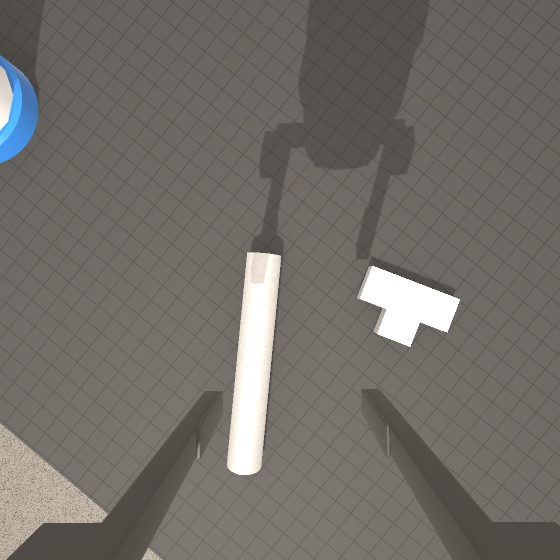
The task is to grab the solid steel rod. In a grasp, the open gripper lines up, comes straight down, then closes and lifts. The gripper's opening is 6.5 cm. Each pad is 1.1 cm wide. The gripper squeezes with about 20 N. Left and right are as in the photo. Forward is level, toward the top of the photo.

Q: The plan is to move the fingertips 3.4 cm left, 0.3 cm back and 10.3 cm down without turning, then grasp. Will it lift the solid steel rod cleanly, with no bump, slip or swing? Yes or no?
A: Yes

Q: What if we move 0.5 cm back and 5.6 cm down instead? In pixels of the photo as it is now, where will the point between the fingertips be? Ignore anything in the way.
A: (291, 378)

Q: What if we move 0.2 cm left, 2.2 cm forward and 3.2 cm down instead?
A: (288, 343)

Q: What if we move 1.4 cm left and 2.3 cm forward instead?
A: (262, 352)

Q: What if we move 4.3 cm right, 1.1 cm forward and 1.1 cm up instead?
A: (390, 385)
